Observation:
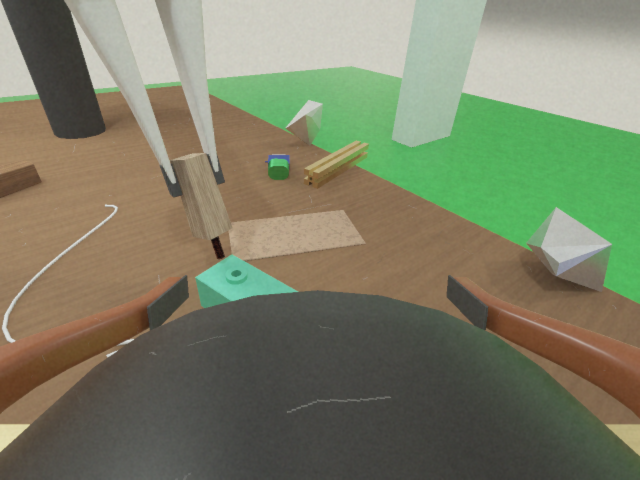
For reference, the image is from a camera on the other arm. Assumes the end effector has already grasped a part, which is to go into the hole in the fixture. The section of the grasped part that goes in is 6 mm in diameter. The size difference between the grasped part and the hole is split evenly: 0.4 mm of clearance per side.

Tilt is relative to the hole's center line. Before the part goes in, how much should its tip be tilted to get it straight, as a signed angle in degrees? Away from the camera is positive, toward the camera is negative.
+14°
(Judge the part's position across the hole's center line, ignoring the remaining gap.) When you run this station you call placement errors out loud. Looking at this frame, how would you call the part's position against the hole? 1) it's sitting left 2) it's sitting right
1
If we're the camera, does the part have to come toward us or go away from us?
toward us
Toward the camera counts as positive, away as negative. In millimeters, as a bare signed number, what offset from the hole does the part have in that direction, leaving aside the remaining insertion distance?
-18.4
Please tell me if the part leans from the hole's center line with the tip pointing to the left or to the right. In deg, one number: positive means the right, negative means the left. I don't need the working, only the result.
9
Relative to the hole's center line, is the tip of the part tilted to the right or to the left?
Right
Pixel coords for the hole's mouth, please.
(236, 273)
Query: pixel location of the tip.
(220, 257)
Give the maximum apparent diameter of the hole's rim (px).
11
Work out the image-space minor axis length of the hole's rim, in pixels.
7
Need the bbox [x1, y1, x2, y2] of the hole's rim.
[231, 270, 241, 276]
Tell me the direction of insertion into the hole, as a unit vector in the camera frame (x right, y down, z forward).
[-0.05, 0.81, 0.58]
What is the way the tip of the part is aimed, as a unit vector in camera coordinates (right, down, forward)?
[0.17, 0.90, 0.41]
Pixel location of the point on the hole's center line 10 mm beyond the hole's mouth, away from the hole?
(234, 261)
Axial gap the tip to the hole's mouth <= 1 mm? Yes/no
Yes
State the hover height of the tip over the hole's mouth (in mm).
0.9
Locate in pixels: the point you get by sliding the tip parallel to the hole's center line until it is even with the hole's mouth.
(221, 258)
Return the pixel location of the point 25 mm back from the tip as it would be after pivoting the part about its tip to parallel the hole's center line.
(216, 227)
